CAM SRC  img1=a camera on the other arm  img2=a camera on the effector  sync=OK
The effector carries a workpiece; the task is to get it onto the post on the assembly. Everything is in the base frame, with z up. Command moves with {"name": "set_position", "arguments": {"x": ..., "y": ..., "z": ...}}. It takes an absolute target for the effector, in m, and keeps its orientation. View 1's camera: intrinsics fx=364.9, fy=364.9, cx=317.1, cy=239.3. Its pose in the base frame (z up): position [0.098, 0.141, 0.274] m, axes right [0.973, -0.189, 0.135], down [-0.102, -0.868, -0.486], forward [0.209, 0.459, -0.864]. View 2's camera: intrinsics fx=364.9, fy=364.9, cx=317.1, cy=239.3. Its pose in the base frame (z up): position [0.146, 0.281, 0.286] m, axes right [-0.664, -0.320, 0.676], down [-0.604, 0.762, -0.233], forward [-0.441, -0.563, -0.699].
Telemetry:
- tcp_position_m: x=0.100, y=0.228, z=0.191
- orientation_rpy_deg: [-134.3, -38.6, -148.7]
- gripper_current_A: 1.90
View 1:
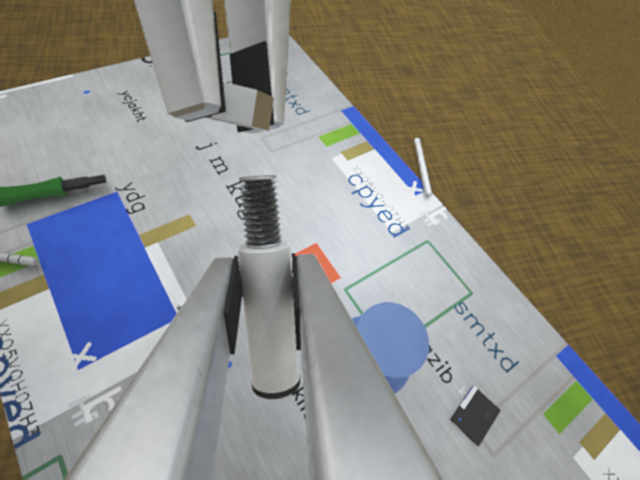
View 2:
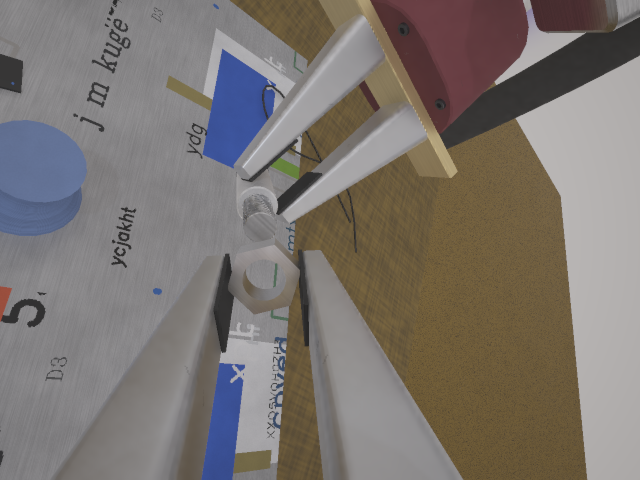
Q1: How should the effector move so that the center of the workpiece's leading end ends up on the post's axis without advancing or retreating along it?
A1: {"name": "set_position", "arguments": {"x": 0.106, "y": 0.225, "z": 0.195}}

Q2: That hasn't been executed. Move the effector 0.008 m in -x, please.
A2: {"name": "set_position", "arguments": {"x": 0.092, "y": 0.228, "z": 0.191}}
